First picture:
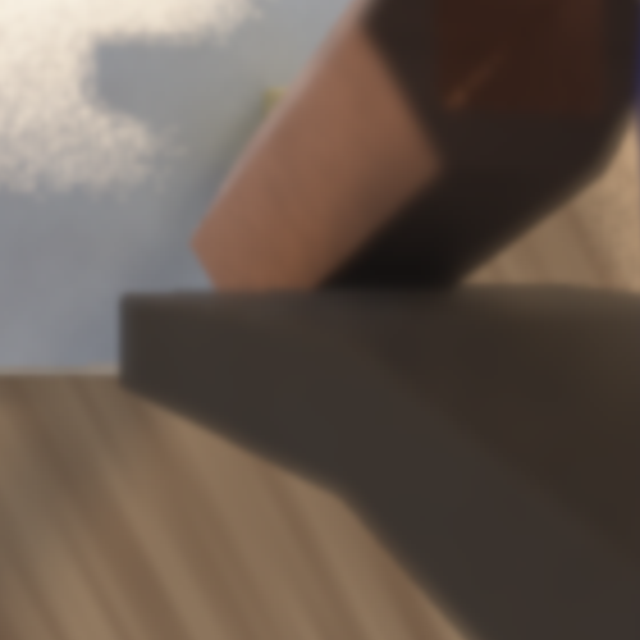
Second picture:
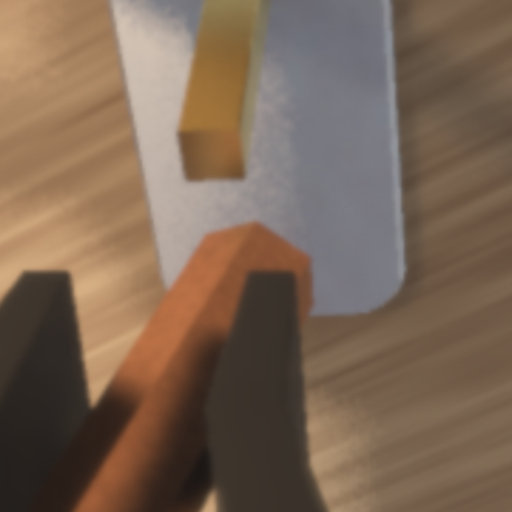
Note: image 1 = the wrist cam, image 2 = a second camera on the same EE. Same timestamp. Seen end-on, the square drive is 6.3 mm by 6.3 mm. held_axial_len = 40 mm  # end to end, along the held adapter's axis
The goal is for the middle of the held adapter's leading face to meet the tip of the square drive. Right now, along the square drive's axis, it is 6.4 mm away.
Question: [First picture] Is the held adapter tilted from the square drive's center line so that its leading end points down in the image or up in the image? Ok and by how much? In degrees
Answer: down, 16.6°
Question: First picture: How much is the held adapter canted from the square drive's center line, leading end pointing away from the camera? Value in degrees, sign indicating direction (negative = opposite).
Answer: 5.7
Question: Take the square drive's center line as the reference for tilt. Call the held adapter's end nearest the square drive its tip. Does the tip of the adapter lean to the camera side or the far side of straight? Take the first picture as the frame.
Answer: It leans to the far side, by 5.7°.
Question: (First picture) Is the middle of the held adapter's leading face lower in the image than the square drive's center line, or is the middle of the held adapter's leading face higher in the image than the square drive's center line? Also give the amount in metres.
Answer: lower, 0.007 m
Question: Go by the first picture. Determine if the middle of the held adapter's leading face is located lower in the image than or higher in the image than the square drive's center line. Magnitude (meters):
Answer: lower, 0.007 m
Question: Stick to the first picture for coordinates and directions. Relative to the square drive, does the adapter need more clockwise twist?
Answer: No.
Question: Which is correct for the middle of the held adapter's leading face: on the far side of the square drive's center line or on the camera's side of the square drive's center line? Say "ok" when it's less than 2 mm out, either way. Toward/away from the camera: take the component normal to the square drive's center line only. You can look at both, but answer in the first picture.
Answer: camera's side
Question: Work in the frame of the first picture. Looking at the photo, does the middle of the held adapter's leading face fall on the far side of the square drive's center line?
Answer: no
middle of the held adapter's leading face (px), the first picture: (306, 248)
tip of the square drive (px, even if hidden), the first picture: (445, 160)
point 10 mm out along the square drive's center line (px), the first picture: (498, 170)
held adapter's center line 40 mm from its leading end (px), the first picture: (516, 31)
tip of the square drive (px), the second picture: (211, 155)
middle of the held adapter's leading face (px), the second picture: (261, 268)
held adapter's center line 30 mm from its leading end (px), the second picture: (135, 479)
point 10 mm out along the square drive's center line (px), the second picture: (201, 216)
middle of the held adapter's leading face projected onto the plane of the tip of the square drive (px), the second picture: (265, 229)
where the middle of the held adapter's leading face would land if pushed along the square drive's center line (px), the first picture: (281, 238)
